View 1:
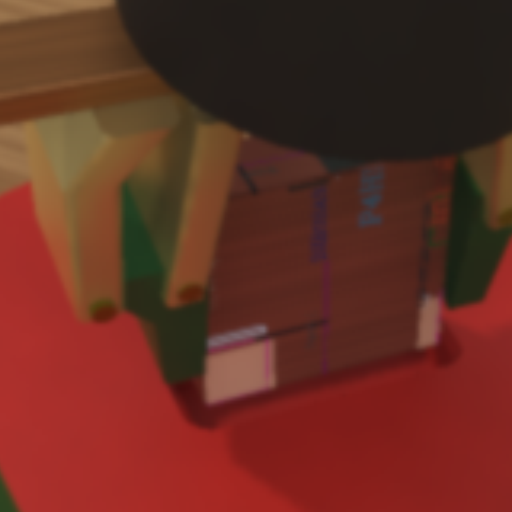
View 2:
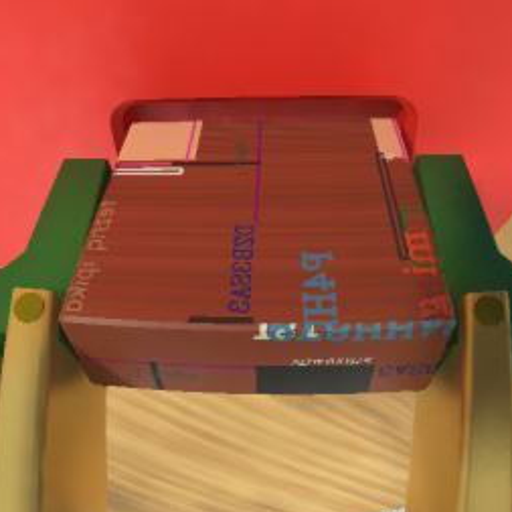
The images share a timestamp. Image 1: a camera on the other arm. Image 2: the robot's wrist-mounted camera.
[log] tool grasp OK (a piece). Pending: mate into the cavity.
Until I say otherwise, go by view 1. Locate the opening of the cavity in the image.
(311, 354)
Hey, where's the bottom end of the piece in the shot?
(310, 348)
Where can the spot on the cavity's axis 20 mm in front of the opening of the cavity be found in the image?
(312, 278)
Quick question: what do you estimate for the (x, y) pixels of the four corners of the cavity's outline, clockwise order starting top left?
(161, 354), (411, 291), (459, 355), (199, 426)
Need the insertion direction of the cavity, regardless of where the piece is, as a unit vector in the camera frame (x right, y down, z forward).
[-0.05, 0.70, 0.71]
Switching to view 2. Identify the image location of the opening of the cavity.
(264, 155)
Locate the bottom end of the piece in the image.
(264, 155)
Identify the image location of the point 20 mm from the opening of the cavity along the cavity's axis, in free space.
(261, 223)
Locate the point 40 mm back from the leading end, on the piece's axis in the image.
(257, 320)
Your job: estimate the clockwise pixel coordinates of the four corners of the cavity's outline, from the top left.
(116, 109), (410, 104), (396, 198), (135, 199)
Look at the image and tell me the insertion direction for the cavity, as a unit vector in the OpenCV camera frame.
[0.09, -0.60, 0.80]
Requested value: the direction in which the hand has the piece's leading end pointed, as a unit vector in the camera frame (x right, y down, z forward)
[0.09, -0.60, 0.80]
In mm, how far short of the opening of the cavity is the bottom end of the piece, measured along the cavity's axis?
1 mm
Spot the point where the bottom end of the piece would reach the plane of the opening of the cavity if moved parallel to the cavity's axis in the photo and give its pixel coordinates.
(264, 152)
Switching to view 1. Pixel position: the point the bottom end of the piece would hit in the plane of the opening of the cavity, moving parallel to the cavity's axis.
(310, 352)
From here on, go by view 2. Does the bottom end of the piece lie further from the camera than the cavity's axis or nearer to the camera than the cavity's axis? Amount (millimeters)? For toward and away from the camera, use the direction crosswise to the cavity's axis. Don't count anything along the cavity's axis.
Nearer, 1 mm
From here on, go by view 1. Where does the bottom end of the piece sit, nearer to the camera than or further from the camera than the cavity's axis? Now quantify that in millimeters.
Further, 1 mm
